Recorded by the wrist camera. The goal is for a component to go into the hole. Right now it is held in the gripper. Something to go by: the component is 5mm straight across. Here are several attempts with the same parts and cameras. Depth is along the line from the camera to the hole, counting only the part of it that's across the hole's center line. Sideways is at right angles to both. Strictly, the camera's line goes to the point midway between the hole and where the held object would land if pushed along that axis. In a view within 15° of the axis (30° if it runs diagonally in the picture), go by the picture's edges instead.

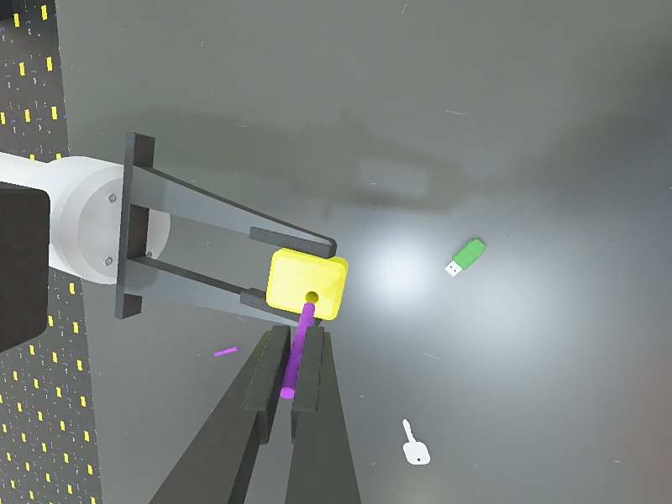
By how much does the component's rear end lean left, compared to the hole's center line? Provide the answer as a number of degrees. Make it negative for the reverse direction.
-1
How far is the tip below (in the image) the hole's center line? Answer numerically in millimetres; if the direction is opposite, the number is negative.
0.2
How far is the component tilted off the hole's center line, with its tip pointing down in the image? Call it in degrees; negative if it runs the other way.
-19
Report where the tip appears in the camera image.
(309, 307)
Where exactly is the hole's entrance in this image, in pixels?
(311, 297)
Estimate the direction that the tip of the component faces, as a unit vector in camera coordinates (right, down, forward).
[0.10, -0.49, 0.87]

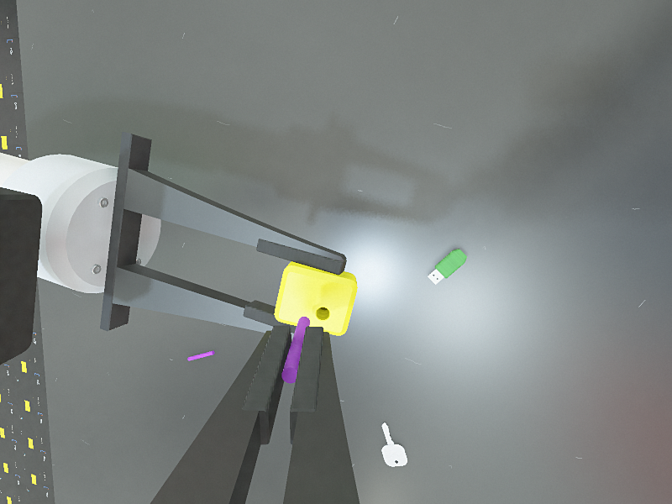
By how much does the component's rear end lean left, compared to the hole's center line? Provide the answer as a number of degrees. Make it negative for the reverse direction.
-1
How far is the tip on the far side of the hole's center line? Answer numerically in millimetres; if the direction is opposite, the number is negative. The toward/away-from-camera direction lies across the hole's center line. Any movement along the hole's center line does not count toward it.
1.9
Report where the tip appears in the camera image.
(304, 322)
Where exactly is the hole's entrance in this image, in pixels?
(322, 314)
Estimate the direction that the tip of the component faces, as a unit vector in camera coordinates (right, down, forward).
[0.01, -0.19, 0.98]

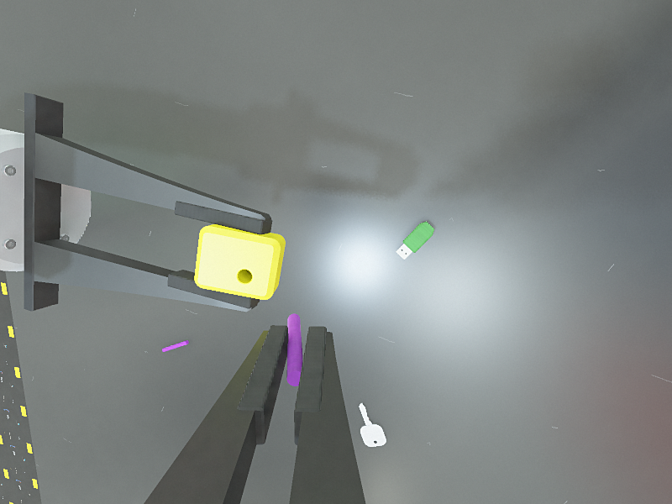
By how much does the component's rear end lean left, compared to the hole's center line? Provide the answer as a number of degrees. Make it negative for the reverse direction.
-8
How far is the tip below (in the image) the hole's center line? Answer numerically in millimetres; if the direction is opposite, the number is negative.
17.2
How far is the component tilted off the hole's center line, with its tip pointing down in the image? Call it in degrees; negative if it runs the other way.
-2
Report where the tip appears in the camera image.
(294, 319)
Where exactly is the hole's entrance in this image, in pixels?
(244, 276)
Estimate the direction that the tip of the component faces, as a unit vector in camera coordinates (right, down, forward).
[-0.13, -0.24, 0.96]

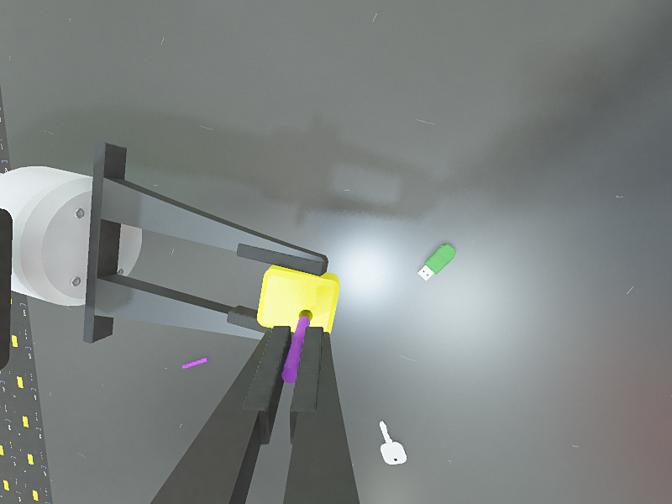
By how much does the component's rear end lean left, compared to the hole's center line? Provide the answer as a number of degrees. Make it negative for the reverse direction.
0
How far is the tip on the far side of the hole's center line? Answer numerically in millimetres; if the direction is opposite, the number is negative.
-0.3
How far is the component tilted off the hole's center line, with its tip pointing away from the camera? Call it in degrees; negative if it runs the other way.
0
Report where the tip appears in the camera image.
(304, 322)
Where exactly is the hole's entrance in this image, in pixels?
(305, 316)
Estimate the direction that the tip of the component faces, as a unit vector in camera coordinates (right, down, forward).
[0.01, -0.19, 0.98]

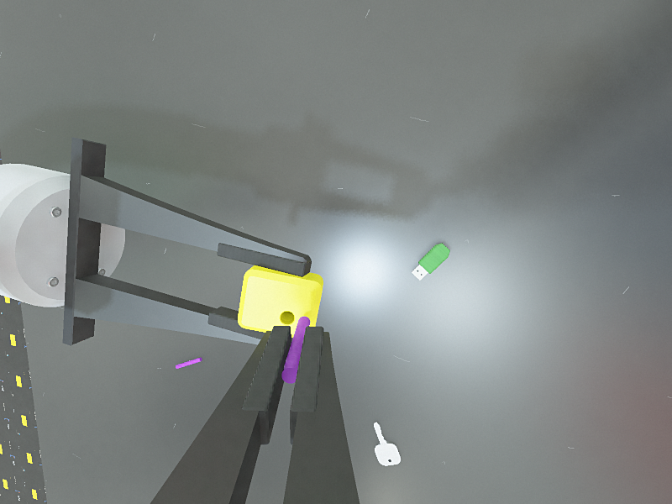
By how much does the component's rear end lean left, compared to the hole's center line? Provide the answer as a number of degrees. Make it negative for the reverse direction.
0
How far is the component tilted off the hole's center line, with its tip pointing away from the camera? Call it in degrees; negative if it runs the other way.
0
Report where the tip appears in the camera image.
(304, 321)
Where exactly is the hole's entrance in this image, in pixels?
(287, 318)
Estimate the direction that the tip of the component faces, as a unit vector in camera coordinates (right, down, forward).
[0.01, -0.19, 0.98]

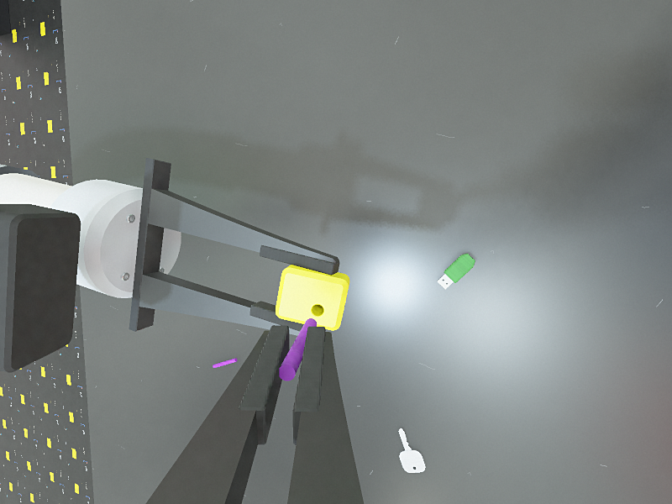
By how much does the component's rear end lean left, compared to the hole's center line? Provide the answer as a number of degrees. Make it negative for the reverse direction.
0
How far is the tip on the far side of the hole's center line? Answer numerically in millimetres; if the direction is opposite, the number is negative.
-2.2
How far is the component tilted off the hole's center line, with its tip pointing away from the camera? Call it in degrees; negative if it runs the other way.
0
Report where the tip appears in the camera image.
(311, 324)
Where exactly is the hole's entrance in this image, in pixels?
(317, 310)
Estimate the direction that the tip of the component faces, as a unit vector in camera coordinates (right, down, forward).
[0.10, -0.15, 0.98]

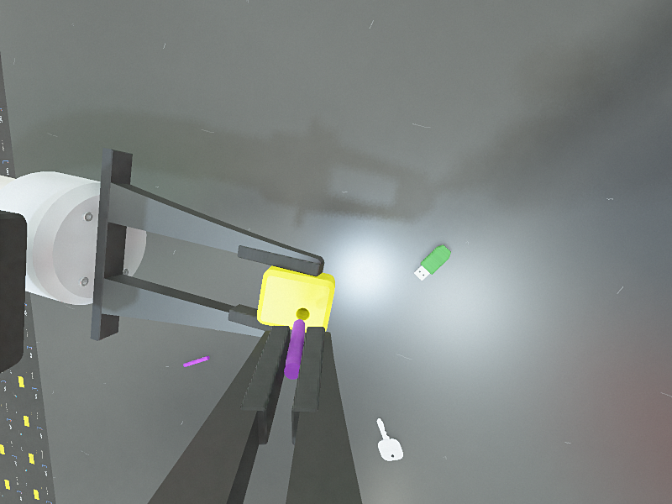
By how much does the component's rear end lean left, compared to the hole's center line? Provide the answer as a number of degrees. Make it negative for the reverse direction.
-3
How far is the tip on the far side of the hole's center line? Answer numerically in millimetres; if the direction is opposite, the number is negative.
-1.2
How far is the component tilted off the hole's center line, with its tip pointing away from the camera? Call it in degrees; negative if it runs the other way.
4
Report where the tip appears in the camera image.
(299, 325)
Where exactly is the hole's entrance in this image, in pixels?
(302, 314)
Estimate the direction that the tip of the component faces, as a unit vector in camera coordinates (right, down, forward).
[-0.06, -0.13, 0.99]
